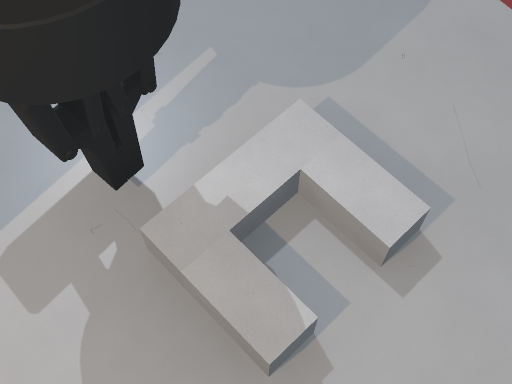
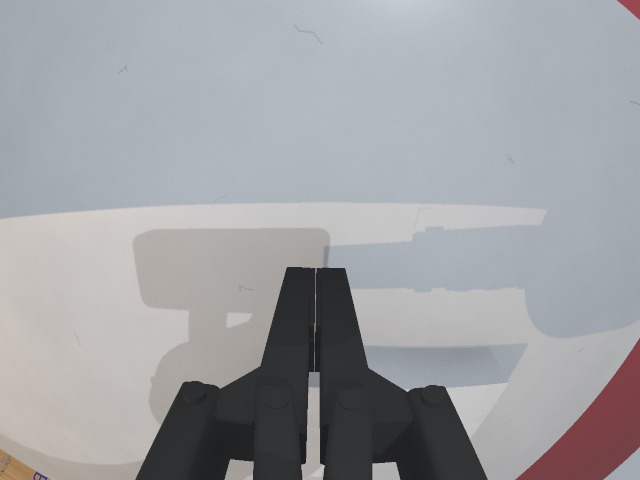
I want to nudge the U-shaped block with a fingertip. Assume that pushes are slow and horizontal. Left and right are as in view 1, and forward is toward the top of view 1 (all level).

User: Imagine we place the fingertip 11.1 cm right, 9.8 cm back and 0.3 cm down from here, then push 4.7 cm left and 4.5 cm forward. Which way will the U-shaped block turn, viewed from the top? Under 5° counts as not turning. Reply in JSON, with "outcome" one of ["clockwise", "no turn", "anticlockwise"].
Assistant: {"outcome": "clockwise"}
